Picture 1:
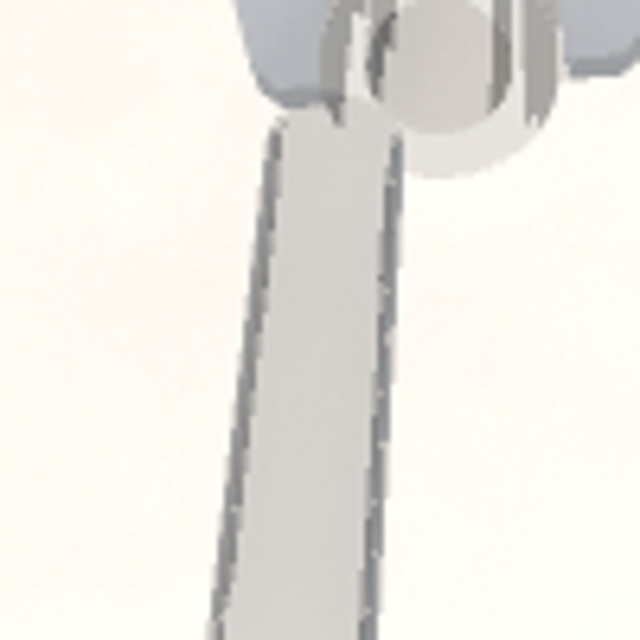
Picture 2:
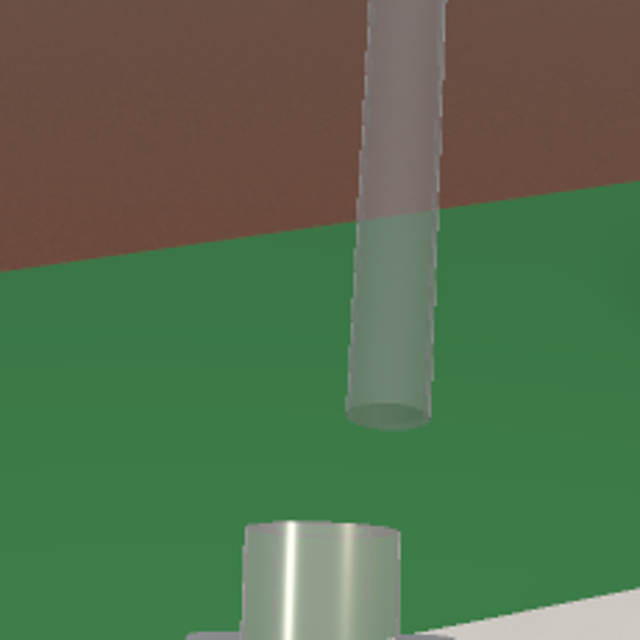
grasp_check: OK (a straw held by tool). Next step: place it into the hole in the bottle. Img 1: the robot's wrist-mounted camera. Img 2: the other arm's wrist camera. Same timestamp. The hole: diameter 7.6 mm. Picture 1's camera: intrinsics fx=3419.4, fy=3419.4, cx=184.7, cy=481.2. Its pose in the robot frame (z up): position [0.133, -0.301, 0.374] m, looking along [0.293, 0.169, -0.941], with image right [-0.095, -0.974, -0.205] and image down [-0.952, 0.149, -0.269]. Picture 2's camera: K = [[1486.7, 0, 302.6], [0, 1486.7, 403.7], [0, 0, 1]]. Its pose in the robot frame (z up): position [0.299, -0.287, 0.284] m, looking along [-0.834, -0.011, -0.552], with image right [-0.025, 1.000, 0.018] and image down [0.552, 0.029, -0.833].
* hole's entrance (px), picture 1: (439, 66)
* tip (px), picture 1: (334, 154)
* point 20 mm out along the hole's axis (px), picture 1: (432, 221)
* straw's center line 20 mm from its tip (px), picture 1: (314, 384)
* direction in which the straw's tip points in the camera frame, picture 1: [0.08, -0.60, 0.80]
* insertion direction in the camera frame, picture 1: [0.08, -0.47, 0.88]
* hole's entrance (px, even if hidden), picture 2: (322, 530)
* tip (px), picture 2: (388, 416)
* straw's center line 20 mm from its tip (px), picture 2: (398, 198)
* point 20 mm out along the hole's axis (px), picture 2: (329, 291)
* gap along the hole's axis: 10 mm
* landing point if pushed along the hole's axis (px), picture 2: (385, 532)
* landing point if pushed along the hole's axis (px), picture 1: (342, 84)

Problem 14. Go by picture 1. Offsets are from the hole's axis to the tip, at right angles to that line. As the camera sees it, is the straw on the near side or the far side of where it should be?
the far side

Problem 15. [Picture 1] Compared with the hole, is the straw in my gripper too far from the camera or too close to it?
It's too far from the camera.

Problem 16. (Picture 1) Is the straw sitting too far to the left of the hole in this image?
Yes

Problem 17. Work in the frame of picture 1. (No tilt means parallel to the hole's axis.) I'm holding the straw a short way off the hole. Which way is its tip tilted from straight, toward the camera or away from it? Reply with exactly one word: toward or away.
toward

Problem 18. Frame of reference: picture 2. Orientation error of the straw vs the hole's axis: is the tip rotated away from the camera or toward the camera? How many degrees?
toward, 9 degrees

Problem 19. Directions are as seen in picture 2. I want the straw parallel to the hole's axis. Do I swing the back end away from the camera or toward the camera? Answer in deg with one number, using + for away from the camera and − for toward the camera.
-9

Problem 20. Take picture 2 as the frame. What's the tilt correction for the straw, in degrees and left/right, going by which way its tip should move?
2° right

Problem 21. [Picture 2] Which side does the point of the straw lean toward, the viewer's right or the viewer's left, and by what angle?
The viewer's left, 2°
